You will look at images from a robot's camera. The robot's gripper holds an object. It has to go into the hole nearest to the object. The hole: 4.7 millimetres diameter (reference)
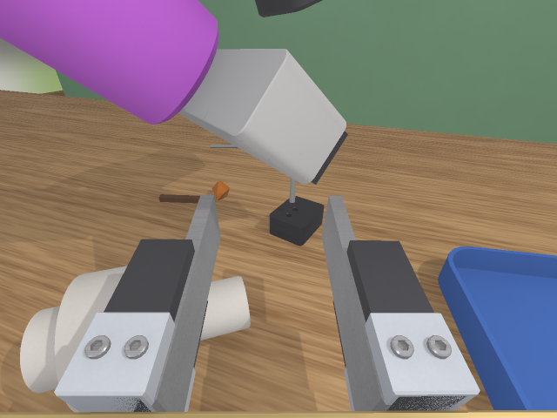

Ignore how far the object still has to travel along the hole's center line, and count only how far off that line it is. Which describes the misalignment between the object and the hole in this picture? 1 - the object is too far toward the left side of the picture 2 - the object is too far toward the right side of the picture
2
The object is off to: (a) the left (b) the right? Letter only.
b
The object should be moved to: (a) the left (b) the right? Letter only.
a
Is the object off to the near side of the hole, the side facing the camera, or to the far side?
far
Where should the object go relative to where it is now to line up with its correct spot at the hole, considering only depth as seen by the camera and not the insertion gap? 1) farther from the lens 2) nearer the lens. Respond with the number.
2
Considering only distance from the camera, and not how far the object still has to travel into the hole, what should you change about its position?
Move it closer to the camera
